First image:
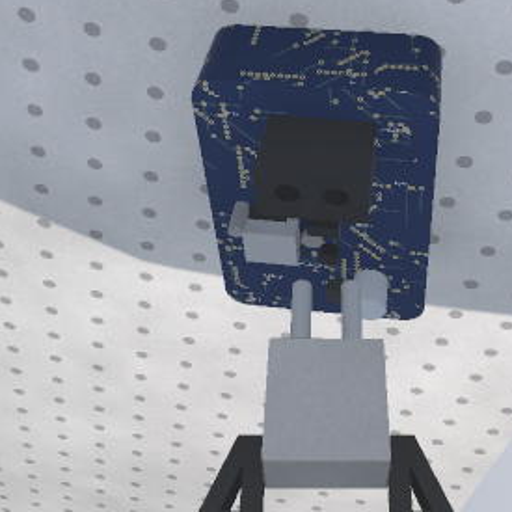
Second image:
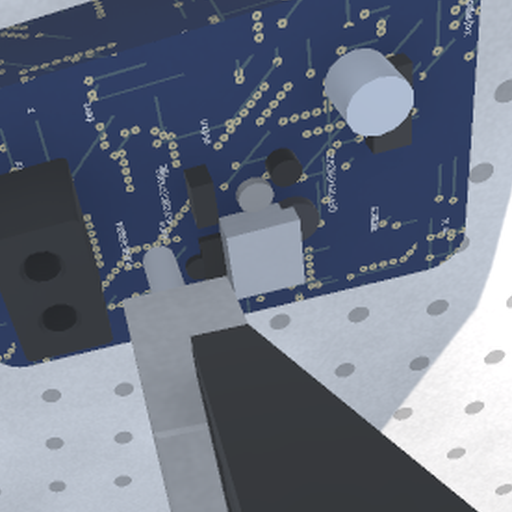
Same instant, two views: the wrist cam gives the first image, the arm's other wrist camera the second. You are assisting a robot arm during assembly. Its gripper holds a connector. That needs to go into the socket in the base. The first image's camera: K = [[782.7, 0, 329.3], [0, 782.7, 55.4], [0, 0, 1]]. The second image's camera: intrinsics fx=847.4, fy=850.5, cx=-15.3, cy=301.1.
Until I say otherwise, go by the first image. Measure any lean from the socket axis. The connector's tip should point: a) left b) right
b
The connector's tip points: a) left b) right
a
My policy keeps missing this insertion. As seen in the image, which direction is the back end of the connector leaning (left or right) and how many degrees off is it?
Right, 7 degrees
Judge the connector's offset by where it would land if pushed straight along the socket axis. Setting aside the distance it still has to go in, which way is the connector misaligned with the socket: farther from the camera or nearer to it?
Farther
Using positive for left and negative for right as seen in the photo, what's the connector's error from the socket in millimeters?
-5.0 mm
